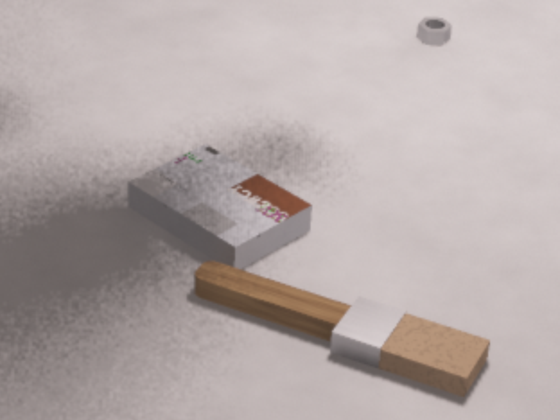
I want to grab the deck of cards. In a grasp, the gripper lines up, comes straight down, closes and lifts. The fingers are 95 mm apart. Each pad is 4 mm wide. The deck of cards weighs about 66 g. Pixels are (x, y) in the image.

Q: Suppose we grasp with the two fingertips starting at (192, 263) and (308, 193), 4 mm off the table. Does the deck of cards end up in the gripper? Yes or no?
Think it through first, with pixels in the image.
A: Way in: clear.
The fingers overlap it by 12 mm from their tips.
Width at the pads: 59 mm
Once gripped, the pads press on it head-on.
Weight: about 66 g
Center of mass: (219, 205), 23 mm horizontally from the middle of where it's gripped
The pads can hold that.
Answer: Yes
